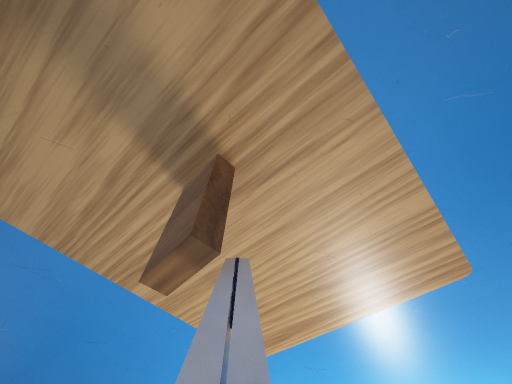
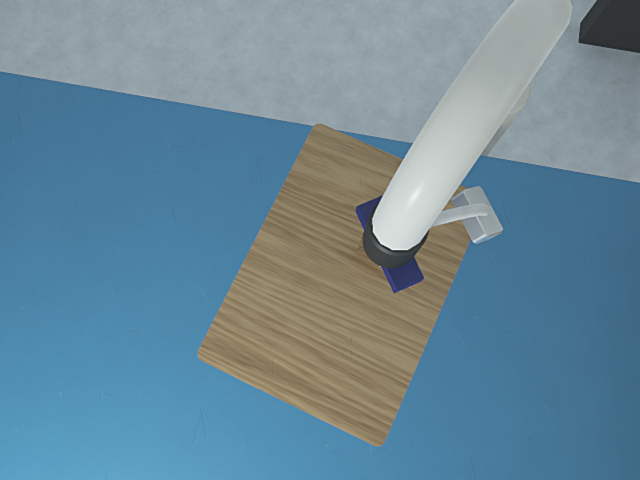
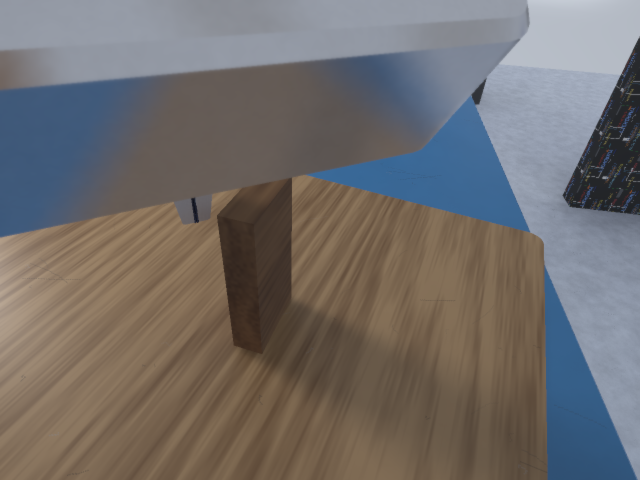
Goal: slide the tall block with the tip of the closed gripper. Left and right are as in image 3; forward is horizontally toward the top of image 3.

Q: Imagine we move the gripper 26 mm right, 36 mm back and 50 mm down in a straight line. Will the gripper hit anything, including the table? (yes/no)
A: yes
